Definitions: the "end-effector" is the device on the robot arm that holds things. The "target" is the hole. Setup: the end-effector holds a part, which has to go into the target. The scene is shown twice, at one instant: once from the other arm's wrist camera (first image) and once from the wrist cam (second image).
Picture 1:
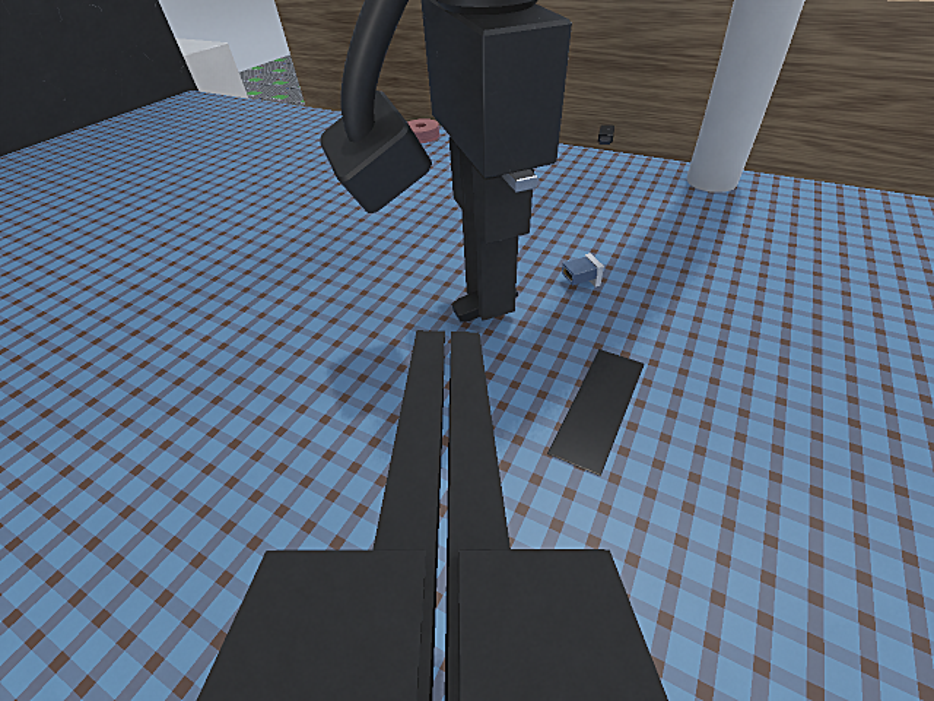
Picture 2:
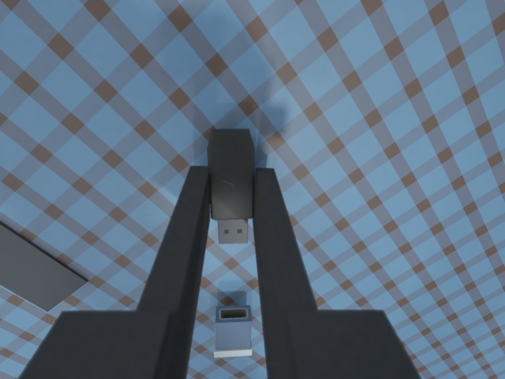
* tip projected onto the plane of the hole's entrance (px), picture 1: (568, 273)
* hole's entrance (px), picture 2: (233, 313)
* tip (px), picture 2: (233, 241)
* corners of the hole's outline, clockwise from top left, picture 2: (220, 310), (246, 309), (246, 317), (220, 318)
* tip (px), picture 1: (514, 289)

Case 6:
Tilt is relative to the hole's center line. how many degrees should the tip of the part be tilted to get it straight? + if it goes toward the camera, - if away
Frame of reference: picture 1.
-2°
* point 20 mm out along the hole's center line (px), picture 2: (234, 282)
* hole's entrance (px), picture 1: (567, 274)

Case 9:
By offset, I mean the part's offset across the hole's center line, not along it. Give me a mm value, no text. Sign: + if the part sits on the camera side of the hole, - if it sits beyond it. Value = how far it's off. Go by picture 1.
2

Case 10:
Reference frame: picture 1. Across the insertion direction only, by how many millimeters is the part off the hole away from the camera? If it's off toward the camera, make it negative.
-2 mm
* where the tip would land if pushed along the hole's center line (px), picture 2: (231, 315)
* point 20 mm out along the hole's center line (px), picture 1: (543, 280)

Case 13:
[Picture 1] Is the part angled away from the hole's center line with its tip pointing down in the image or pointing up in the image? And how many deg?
up, 6°

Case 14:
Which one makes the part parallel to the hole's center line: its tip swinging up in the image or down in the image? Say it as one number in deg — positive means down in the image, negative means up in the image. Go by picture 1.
6
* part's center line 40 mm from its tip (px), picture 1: (463, 310)

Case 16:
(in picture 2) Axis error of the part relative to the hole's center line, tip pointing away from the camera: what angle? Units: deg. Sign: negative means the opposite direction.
-6

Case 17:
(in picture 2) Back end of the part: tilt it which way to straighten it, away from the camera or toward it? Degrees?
Toward the camera, 6°

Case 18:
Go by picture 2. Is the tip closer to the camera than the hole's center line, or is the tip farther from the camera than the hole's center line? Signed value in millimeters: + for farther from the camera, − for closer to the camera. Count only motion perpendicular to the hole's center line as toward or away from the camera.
-1

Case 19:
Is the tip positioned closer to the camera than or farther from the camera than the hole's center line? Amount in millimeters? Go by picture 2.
closer, 1 mm
